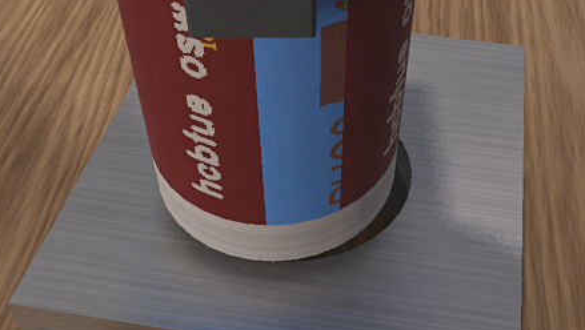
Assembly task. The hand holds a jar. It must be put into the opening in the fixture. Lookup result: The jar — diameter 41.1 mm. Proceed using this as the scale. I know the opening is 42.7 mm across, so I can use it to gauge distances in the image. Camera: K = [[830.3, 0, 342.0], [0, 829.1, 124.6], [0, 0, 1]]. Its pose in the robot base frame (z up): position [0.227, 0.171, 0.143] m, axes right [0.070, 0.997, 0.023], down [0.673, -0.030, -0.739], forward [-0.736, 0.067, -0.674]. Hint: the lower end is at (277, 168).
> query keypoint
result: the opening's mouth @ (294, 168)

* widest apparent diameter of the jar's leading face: 211 px
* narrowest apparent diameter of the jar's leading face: 163 px
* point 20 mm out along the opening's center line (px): (292, 83)
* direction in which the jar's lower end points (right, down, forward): [-0.03, 0.67, 0.74]
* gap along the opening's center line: 3.2 mm
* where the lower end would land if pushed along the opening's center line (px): (278, 180)
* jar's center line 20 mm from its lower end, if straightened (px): (273, 80)
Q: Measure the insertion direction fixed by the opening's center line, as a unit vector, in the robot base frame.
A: [0.00, 0.00, -1.00]
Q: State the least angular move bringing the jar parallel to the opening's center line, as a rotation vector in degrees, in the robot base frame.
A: [0, -6, 0]
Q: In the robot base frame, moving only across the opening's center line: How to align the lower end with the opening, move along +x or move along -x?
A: -x
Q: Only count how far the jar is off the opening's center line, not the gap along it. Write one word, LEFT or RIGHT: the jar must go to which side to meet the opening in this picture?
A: RIGHT
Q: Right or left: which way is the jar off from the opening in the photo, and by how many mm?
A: Left, 3.1 mm
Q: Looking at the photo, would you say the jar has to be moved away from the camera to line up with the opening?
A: Yes
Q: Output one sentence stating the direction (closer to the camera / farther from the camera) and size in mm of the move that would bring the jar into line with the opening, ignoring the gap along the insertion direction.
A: Move it 2.9 mm farther from the camera.
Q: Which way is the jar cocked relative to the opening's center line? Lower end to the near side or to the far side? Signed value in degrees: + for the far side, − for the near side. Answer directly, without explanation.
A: 6
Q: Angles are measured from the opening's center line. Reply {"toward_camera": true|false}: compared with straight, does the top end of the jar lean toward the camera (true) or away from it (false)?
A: {"toward_camera": true}
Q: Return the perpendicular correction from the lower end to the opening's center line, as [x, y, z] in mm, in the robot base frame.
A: [-2.9, 3.1, 0.0]
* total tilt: 6°
